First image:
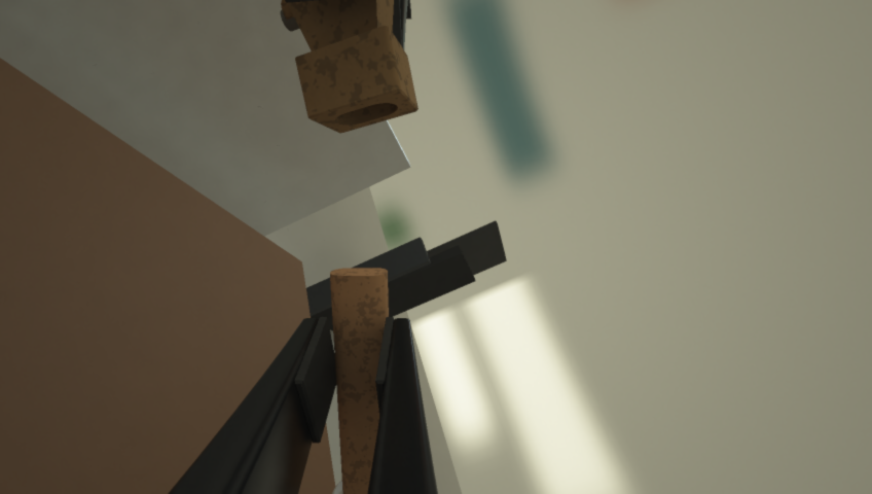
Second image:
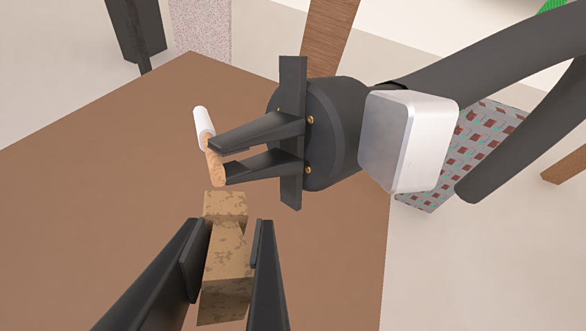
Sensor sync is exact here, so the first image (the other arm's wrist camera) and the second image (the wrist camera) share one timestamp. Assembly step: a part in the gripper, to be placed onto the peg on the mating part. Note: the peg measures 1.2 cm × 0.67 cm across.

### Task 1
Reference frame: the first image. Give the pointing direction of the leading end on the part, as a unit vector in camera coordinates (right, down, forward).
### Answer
[0.20, 0.98, 0.07]

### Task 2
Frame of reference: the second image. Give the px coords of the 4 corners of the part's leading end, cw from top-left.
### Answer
(204, 189), (245, 191), (237, 226), (201, 227)

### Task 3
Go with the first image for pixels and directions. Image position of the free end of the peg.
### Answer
(359, 271)

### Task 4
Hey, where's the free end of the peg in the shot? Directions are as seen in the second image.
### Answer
(218, 176)

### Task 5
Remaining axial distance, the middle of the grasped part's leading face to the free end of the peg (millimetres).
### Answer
31.7 mm

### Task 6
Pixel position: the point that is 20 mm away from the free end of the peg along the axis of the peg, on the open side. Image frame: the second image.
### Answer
(224, 197)

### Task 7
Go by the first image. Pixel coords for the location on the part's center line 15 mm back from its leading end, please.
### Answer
(350, 38)

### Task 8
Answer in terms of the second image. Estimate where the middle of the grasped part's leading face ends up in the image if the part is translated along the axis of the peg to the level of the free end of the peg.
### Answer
(213, 172)

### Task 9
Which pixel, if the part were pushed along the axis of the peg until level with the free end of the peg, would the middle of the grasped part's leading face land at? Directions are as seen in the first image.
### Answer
(371, 269)

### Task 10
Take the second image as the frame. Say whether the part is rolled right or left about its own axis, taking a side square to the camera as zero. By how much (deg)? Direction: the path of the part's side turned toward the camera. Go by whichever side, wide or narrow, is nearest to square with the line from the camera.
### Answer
7.9° right

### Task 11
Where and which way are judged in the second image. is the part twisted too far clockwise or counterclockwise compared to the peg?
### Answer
clockwise

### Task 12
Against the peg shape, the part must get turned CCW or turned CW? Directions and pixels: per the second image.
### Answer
CCW

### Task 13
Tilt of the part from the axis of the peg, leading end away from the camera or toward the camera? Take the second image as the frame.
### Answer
toward

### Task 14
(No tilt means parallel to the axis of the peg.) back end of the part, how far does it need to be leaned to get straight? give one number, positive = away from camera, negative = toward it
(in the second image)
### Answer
-10.9°

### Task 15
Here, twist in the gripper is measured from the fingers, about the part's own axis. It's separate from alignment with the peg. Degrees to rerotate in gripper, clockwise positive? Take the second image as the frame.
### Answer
-13.8°

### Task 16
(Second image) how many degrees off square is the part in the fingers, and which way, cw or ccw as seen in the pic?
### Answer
13.8° cw

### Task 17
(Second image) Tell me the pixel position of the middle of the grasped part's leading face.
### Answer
(222, 209)

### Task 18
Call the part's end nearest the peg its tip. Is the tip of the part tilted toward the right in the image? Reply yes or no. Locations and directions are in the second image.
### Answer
yes

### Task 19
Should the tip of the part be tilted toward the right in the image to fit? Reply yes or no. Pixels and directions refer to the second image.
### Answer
no

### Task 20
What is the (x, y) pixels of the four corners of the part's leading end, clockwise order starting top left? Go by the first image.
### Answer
(306, 118), (400, 89), (419, 111), (339, 134)

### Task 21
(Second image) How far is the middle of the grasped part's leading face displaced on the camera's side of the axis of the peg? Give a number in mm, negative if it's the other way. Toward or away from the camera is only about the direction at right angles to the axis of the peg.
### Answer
2.6

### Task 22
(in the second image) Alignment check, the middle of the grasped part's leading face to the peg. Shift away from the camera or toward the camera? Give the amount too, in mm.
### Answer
2.6 mm away

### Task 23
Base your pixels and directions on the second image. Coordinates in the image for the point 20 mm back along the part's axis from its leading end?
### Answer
(224, 258)

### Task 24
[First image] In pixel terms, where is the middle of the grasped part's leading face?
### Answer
(366, 114)

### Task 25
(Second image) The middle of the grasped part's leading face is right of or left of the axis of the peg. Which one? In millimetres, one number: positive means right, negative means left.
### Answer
-1.7

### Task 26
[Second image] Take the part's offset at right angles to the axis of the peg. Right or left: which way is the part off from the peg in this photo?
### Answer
It's off to the left.

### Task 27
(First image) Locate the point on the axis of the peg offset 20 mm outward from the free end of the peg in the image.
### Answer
(354, 174)

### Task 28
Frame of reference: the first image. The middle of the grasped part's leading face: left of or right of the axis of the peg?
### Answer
right

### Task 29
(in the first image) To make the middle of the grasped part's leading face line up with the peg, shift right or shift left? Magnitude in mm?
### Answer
2.7 mm left

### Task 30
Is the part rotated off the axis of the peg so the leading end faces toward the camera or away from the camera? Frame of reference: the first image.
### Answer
toward

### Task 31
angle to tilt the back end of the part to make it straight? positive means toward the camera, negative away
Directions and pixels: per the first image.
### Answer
+9.7°
